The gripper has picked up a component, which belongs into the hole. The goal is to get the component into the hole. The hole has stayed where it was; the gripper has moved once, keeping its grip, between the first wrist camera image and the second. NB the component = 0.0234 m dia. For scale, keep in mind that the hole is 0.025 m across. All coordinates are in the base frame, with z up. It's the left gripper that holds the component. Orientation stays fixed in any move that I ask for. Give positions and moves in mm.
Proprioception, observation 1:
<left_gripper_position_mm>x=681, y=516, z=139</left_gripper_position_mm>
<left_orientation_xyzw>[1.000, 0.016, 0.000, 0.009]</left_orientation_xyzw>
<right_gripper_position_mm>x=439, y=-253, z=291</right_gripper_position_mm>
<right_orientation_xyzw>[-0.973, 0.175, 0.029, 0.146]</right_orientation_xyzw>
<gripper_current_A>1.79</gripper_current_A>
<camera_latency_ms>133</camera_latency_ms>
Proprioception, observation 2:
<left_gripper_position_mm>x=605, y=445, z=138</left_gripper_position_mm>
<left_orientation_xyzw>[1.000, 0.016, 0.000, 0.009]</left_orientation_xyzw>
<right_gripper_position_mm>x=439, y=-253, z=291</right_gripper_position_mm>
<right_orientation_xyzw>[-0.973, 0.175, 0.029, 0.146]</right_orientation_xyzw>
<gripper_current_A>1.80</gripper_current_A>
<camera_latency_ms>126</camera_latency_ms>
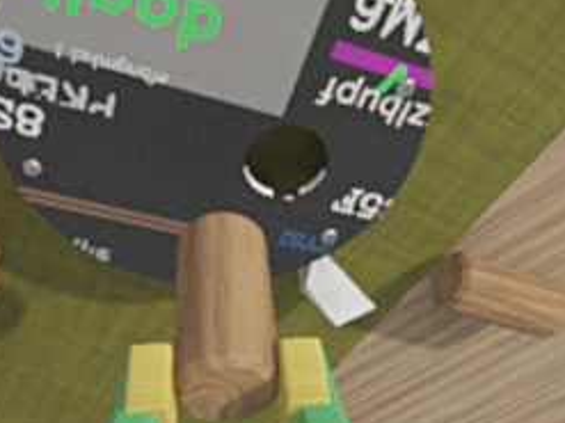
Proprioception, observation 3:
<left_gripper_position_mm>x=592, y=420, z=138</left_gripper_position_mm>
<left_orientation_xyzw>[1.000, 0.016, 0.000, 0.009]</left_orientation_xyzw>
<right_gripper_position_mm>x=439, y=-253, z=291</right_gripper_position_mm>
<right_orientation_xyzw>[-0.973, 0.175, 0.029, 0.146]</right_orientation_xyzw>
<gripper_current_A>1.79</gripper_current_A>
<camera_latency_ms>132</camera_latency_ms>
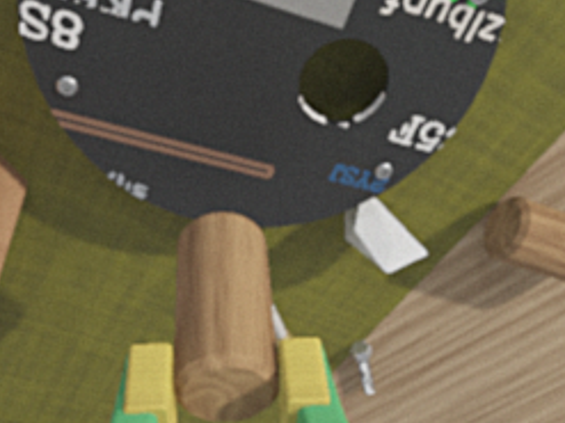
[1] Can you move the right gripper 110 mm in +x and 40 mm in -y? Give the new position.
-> x=549, y=-293, z=291

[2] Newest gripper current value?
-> 1.79 A
